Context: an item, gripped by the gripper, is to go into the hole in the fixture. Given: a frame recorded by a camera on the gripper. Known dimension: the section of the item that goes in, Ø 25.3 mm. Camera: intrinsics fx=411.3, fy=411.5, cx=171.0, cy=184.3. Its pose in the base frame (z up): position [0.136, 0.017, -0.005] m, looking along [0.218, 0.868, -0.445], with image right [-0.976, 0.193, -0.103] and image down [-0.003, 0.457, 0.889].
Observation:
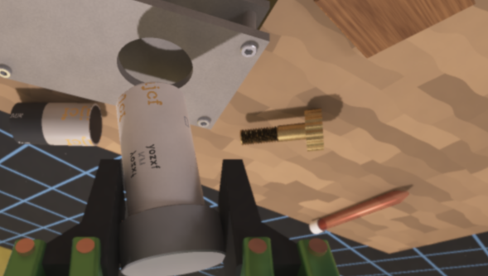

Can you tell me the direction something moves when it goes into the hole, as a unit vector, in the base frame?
[0.00, 0.00, -1.00]

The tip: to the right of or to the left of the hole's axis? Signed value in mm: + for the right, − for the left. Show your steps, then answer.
Tip at [150, 99], hole at [154, 67]
Gap along the axis ≈ 19.7 mm
Pushed straight in, it lands at [156, 59]
Its miss has a component of 0.5 px to the right
Scale that way ≈ 2.55 px/mm
Offset = 0.5 / 2.55 = 0.2 mm
So: 0.2

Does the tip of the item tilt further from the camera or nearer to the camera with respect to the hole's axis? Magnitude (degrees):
2° nearer

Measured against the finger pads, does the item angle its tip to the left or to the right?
Left

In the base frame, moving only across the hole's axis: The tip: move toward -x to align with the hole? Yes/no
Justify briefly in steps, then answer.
Move to the right ≈ -0.2 mm, along [-0.94, 0.33, 0.00]
Move further from the camera ≈ 4.5 mm, along [0.33, 0.94, 0.00]
x: -0.2 × -0.94 + 4.5 × 0.33 = 1.7 mm
So: No

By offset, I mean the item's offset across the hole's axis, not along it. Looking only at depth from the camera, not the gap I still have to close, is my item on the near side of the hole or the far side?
It's on the near side.

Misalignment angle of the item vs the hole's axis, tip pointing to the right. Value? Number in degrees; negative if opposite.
-15

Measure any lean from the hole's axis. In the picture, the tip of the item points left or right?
left

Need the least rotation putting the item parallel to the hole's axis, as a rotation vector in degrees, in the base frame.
[6, 13, 0]
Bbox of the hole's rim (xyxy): [116, 37, 192, 92]
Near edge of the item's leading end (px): [153, 81]
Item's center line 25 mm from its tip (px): [159, 160]
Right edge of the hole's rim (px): [192, 74]
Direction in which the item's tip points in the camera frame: [-0.14, -0.91, 0.38]
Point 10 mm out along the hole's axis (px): [151, 86]
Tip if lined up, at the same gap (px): [148, 107]
